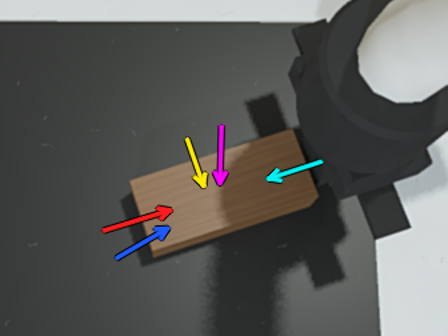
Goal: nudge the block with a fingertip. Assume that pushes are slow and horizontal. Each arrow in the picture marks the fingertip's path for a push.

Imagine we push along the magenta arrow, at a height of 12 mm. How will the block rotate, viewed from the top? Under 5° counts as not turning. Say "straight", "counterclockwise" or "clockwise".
straight
